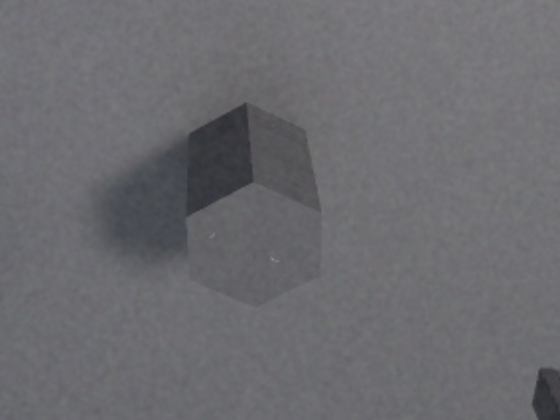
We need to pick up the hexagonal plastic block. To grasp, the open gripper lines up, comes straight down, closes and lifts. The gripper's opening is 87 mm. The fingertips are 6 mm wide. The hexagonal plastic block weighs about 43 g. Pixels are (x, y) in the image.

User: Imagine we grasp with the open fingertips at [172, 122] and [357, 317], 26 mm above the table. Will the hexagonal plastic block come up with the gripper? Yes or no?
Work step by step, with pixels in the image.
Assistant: Way in: clear.
The fingers overlap it by 17 mm from their tips.
Width at the pads: 35 mm
Once gripped, the pads press on it about 5° from head-on.
Weight: about 43 g
Center of mass: [250, 200], 1 mm horizontally from the middle of where it's gripped
The pads can hold that.
Answer: Yes
